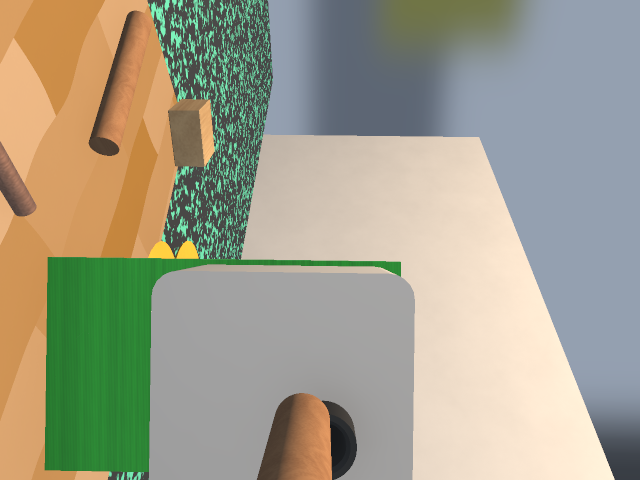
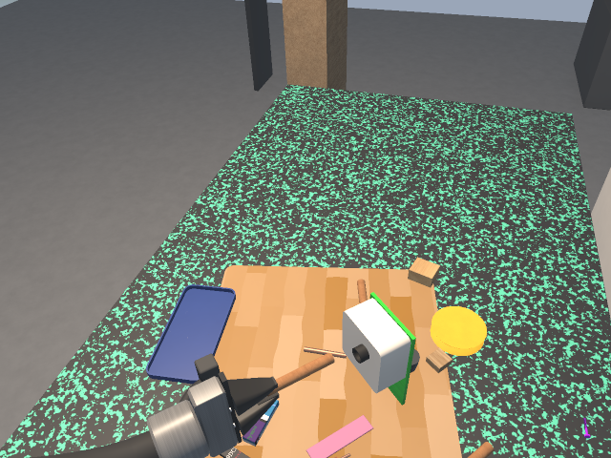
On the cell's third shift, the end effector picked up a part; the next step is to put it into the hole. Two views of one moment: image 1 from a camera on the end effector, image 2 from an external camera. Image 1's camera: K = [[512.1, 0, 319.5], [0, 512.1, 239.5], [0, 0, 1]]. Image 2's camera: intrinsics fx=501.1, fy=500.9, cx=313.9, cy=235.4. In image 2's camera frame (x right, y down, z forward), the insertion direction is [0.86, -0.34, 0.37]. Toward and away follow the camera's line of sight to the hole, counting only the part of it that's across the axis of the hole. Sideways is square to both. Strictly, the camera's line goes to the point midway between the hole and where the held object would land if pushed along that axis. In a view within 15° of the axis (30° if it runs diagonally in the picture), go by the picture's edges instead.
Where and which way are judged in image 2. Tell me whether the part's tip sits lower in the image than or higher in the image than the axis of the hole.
higher

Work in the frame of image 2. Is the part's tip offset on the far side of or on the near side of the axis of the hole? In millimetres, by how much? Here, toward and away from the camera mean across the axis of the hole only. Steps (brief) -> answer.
Image 2: tip at (331, 357), hole at (356, 355)
Image 1: tip at (302, 420), hole at (322, 447)
Let g be the gap along the axis, d the offset away from image 2's camera, and s the offset downward in image 2
s ≈ -12.0 mm
In image 2 it looks 29.2 mm out along the axis: 0.94 g + 0.35 d = 29.2
In image 1 it looks -5.3 mm across the axis (right is positive): -0.85 d - 0.52 s = -5.3
Solving: g = 26.0 mm, d = 13.6 mm
Final answer: far side, 13.6 mm

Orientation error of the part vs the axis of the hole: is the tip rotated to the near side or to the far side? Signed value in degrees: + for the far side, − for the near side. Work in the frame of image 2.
0
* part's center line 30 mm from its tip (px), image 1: (295, 474)
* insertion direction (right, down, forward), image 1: [0.01, 0.00, 1.00]
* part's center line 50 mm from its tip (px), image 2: (297, 375)
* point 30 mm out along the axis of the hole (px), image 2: (336, 366)
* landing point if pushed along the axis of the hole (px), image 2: (349, 348)
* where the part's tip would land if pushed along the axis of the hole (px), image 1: (305, 390)
